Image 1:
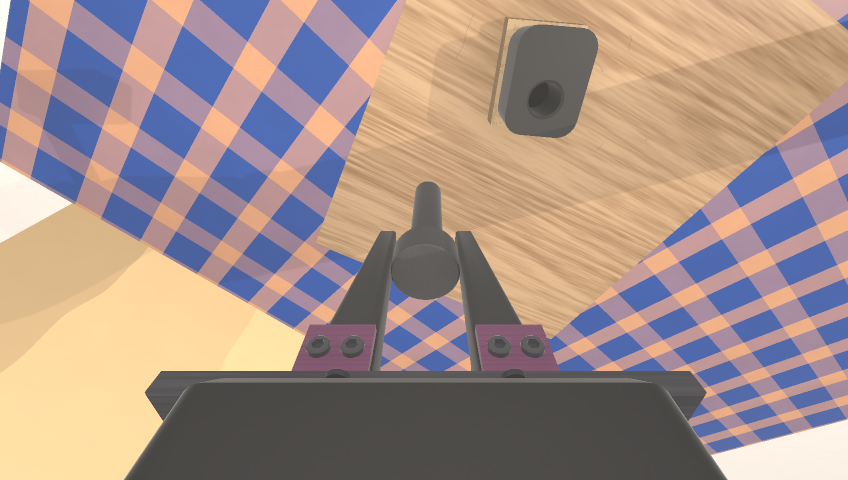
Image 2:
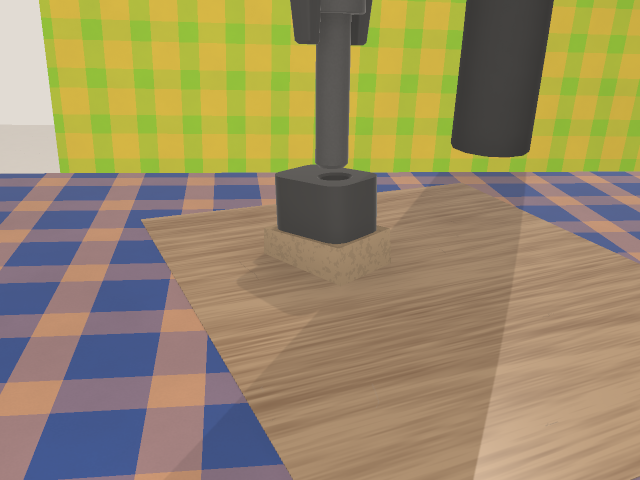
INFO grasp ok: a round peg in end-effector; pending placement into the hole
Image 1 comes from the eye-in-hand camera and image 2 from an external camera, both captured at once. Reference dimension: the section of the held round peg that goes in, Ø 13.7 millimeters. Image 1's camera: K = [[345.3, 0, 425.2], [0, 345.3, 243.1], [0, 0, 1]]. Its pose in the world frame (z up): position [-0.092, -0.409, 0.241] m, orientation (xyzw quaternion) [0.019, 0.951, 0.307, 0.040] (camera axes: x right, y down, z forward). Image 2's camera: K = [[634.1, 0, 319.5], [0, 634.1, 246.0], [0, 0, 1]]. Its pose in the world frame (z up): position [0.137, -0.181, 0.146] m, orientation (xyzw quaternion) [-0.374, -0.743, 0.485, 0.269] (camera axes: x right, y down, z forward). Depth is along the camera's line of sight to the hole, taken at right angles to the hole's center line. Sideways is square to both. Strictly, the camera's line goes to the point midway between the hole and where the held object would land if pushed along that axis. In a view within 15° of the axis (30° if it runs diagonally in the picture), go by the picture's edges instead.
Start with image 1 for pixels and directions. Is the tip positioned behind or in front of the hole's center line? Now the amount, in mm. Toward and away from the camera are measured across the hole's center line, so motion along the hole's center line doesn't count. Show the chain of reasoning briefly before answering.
Image 1: tip at (428, 192), hole at (545, 100)
Image 2: tip at (331, 166), hole at (334, 176)
Let g be the gap along the axis, d the offset away from image 1's camera, and s the offset to the right in image 1
s ≈ -71.7 mm
In image 1 it looks -23.2 mm out along the axis: 0.29 g + 0.75 d + 0.59 s = -23.2
In image 2 it looks 4.1 mm out along the axis: 0.97 g - 0.06 d + 0.22 s = 4.1
Solving: g = 21.5 mm, d = 17.1 mm
=> 17.1 mm behind
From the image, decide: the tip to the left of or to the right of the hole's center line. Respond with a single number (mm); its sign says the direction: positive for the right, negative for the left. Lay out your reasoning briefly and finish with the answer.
Tip at (428, 192), hole at (545, 100)
Gap along the axis ≈ 21.4 mm
Pushed straight in, it lands at (429, 178)
Its miss has a component of 133.6 px to the left
Scale that way ≈ 1.86 px/mm
Offset = 133.6 / 1.86 = 71.8 mm
=> -71.8
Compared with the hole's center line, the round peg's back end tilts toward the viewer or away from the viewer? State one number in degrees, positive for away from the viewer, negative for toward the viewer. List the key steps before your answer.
Tip at (428, 192)
50 mm back along its center line: (426, 240)
If it were straight, that would be at (421, 238)
The difference has a component of 2.8 px away from the viewer
At about 2.16 px/mm, that's 2.8 / 2.16 = 1.3 mm
Its back end leans asin(1.3 / 50) = 1° that way, so its tip points toward the viewer
=> 1
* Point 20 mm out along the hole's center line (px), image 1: (555, 106)
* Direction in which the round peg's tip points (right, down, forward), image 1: [0.02, -0.53, 0.85]
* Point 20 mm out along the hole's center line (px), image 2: (334, 139)
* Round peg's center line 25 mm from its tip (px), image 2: (332, 105)
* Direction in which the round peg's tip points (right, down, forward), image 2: [-0.01, 0.95, 0.31]
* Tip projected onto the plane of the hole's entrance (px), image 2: (332, 215)
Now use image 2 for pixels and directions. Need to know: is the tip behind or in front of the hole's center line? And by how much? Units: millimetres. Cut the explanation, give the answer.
73.7 mm in front
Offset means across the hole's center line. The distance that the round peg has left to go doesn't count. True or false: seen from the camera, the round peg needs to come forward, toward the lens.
False
